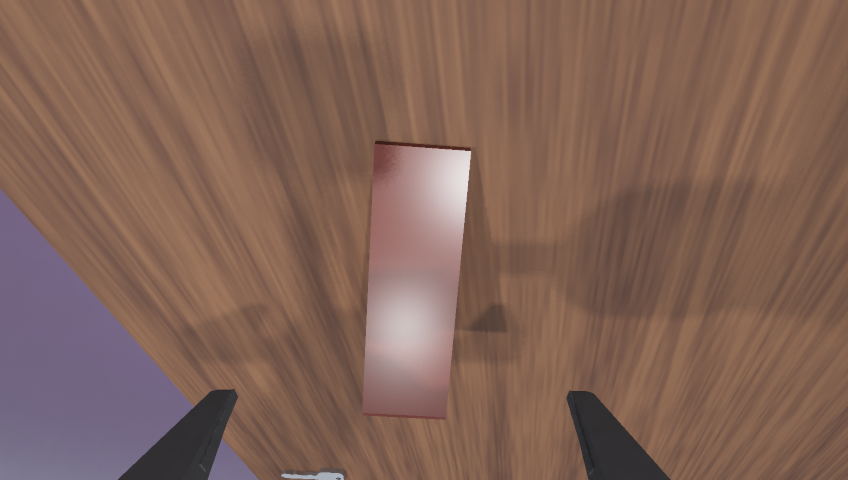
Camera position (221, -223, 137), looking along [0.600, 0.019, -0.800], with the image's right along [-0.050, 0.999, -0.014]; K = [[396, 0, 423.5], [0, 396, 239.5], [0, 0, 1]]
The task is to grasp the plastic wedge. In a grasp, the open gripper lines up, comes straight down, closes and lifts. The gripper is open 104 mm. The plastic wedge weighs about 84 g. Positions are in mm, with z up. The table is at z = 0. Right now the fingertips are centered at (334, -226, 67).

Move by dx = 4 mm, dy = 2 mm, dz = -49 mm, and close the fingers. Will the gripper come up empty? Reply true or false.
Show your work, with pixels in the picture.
Open fingertips: (289, 291) and (538, 291)
Their height above the table: 18 mm
Way in: clear.
The fingers overlap it by 14 mm from their tips.
Width at the pads: 34 mm
Once gripped, the pads press on it about 5° from head-on.
Weight: about 84 g
Center of mass: (411, 302), 7 mm horizontally from the middle of where it's gripped
The pads can hold that.
Answer: false
